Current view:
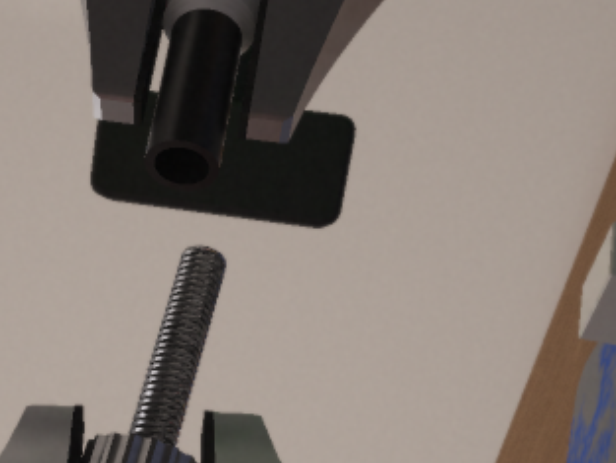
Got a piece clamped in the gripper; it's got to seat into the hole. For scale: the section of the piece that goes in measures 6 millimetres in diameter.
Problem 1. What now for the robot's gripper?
Tilt the piece's rear end 5 degrees to the right, pivoting on its tip. Shift the piece 0.5 cm to the left and 0.4 cm nearer to the camera. Then guide it straight in.

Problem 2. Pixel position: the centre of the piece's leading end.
(204, 258)

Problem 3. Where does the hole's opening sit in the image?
(181, 166)

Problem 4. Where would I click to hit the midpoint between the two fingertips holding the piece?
(143, 419)

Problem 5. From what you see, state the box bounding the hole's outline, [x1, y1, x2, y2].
[154, 147, 209, 184]

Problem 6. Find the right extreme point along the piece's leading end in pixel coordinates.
(227, 264)

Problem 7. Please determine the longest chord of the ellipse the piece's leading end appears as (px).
46 px

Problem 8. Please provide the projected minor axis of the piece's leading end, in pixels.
27 px

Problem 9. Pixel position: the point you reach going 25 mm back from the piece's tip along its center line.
(153, 435)

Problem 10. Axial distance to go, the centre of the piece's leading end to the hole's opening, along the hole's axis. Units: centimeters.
1.0 cm

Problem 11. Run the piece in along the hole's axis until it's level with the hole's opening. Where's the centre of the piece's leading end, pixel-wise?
(216, 191)

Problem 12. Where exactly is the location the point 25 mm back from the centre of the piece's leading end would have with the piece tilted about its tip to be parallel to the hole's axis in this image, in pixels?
(171, 440)
